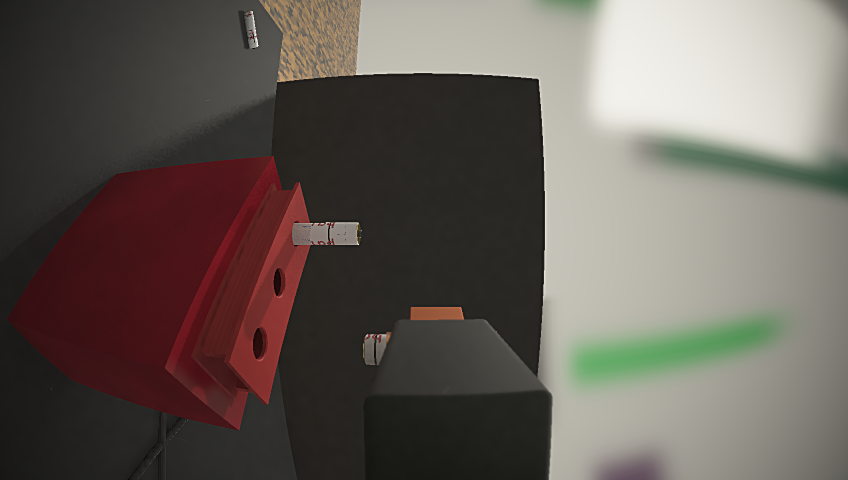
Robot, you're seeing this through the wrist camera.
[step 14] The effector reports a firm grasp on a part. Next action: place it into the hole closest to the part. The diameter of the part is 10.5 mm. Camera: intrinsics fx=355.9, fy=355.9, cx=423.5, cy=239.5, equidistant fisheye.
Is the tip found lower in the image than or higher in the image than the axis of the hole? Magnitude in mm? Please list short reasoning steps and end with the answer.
Tip at (365, 349), hole at (260, 343)
Gap along the axis ≈ 40.6 mm
Pushed straight in, it lands at (257, 342)
Its miss has a component of 1.0 px up in the image
Scale that way ≈ 2.69 px/mm
Offset = 1.0 / 2.69 = 0.4 mm
Answer: 0.4 mm higher
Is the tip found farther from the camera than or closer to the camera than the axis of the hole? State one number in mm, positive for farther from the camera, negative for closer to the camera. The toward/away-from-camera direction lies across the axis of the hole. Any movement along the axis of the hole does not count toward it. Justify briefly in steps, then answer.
Tip at (365, 349), hole at (260, 343)
Gap along the axis ≈ 40.6 mm
Pushed straight in, it lands at (257, 342)
Its miss has a component of 3.4 px closer to the camera
Scale that way ≈ 1.16 px/mm
Offset = 3.4 / 1.16 = 2.9 mm
Answer: -2.9
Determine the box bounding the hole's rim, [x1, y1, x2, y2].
[253, 327, 267, 359]
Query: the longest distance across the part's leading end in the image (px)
29
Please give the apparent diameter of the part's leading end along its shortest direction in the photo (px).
5
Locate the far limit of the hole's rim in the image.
(267, 344)
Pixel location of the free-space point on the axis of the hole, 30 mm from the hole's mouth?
(337, 349)
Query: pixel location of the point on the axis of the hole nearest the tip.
(367, 350)
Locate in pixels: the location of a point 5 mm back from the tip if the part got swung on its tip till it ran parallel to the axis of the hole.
(380, 349)
